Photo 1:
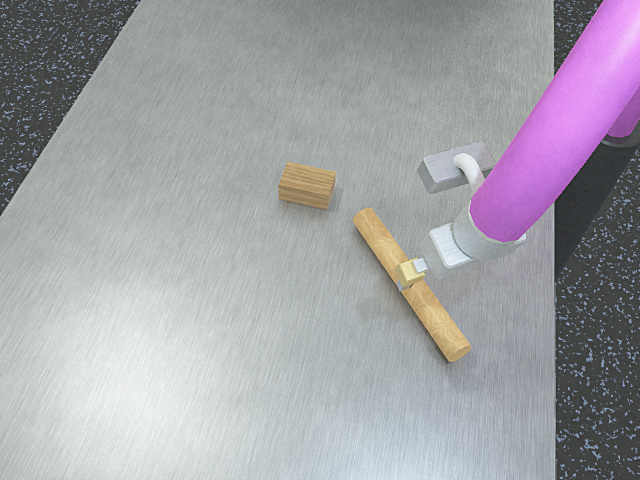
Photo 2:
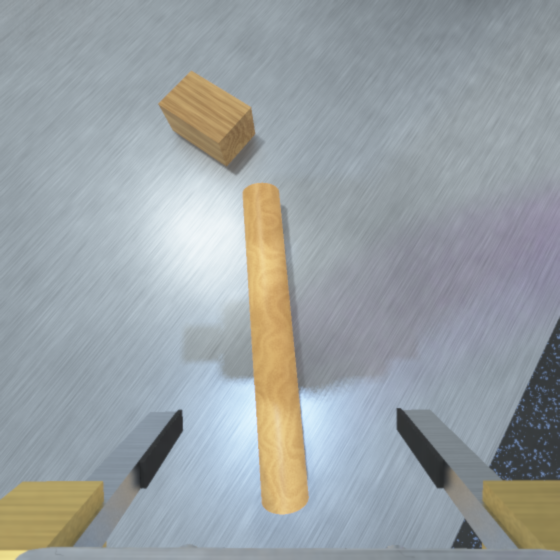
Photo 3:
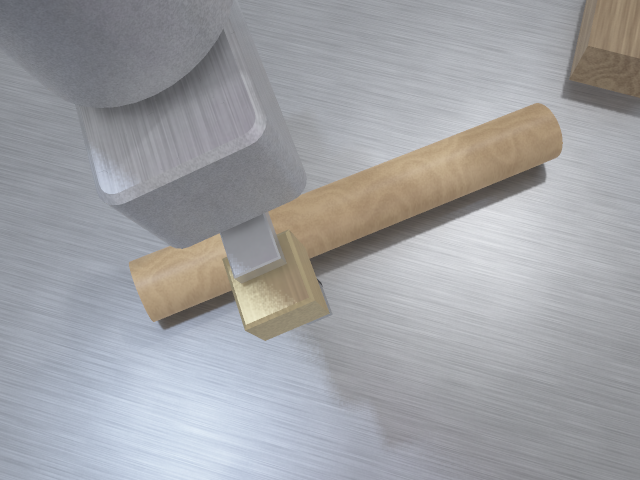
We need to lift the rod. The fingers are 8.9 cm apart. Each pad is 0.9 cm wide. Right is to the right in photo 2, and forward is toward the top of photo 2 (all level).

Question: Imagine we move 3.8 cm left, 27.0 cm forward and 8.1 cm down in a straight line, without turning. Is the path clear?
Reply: No
